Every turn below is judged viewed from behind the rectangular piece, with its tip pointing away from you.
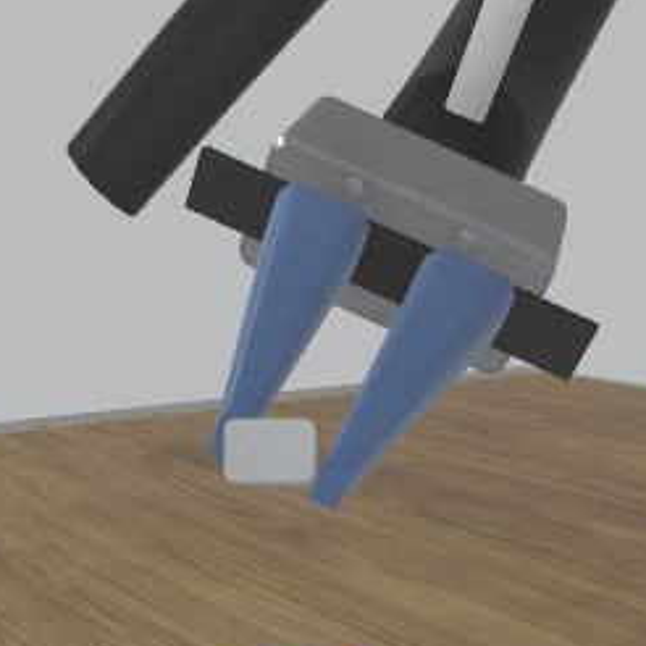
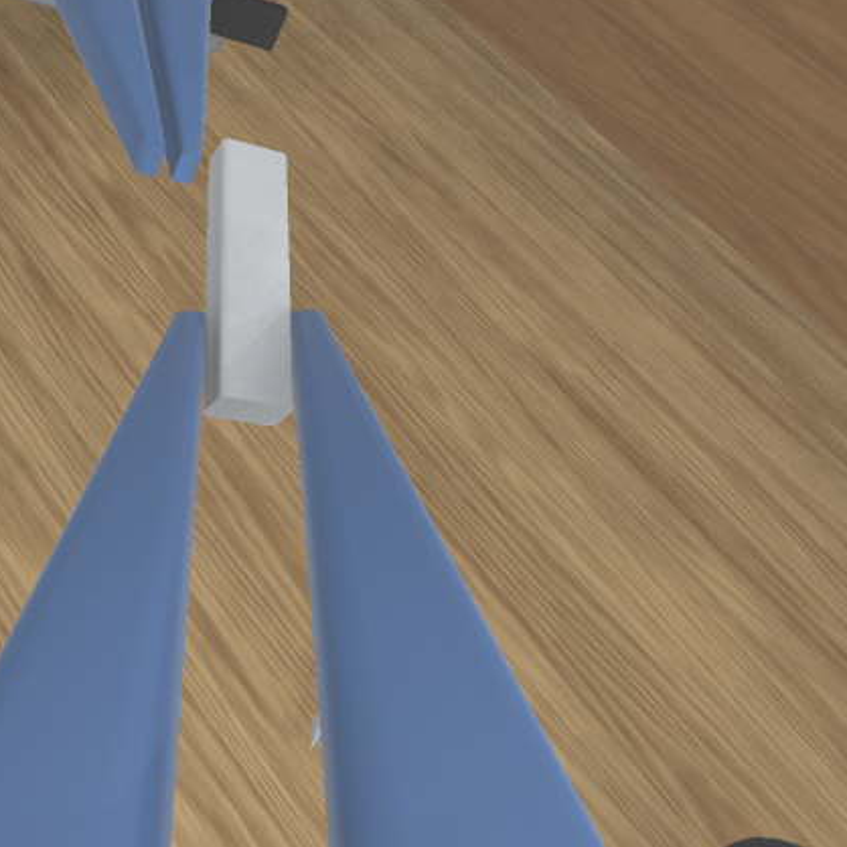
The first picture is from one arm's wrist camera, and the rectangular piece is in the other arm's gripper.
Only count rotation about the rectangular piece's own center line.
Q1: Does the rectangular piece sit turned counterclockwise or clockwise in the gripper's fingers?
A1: clockwise
